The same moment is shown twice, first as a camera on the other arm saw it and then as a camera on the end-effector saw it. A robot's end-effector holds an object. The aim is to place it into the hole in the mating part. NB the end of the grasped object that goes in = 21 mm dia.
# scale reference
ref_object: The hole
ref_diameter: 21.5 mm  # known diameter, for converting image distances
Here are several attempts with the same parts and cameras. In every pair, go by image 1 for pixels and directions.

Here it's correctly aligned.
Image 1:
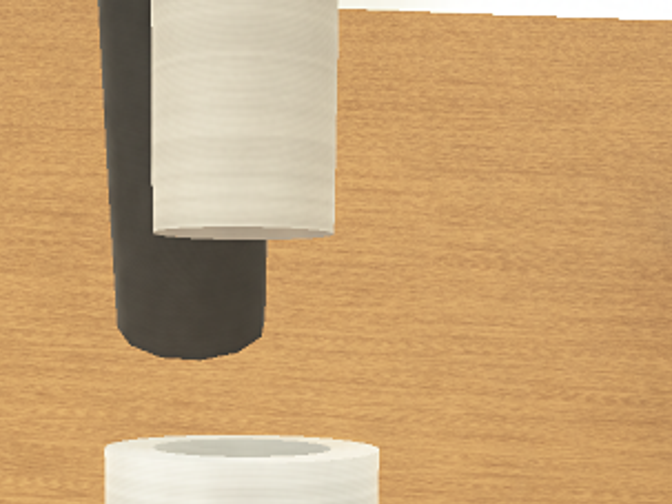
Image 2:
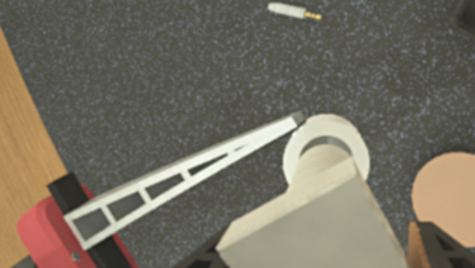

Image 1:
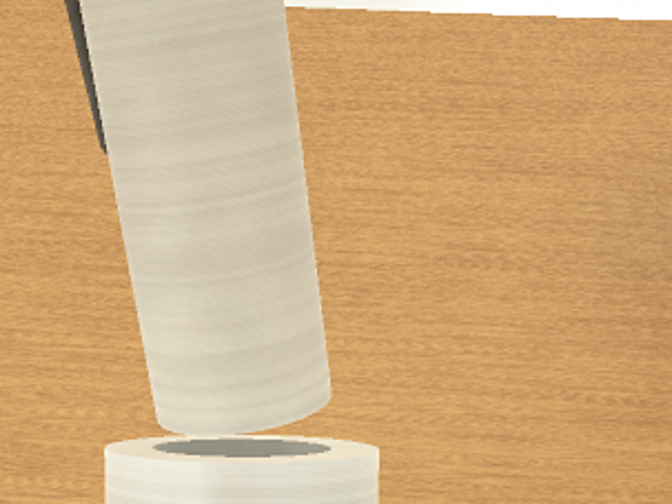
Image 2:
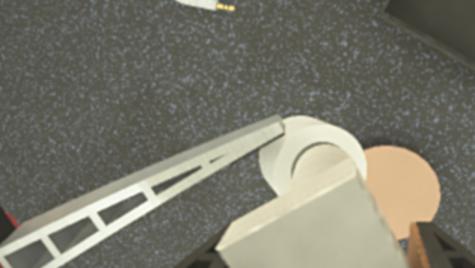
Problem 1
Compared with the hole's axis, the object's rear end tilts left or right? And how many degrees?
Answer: 8.8° left
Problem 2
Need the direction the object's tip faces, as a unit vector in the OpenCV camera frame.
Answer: [0.14, 0.90, 0.41]

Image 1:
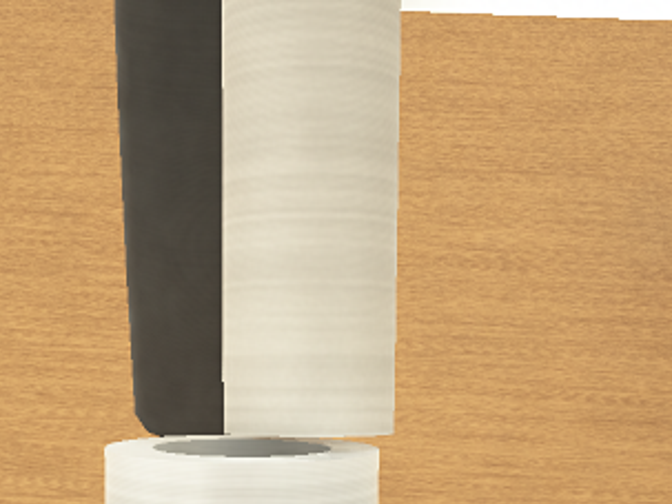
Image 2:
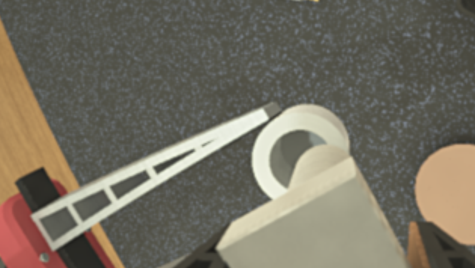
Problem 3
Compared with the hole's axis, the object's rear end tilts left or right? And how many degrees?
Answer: 0.5° left
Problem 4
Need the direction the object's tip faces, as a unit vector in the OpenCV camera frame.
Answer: [0.00, 0.99, 0.15]

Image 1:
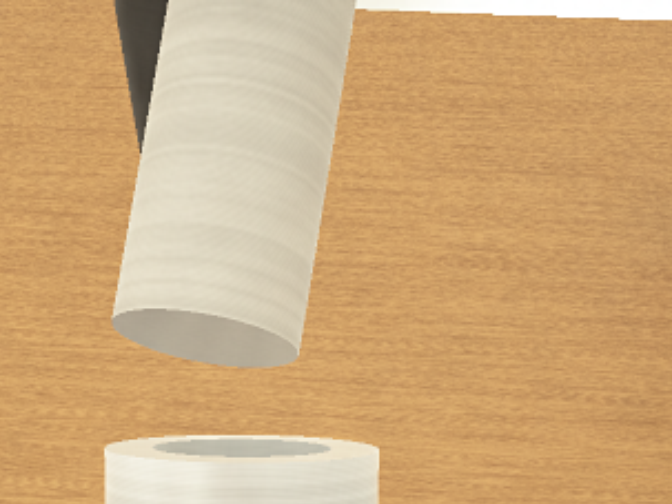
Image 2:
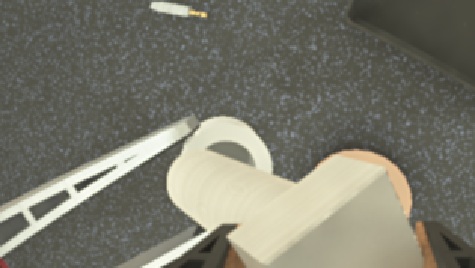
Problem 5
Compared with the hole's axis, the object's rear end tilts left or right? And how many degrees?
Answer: 9.2° right
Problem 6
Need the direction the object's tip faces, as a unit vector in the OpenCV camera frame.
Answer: [-0.16, 0.98, -0.09]
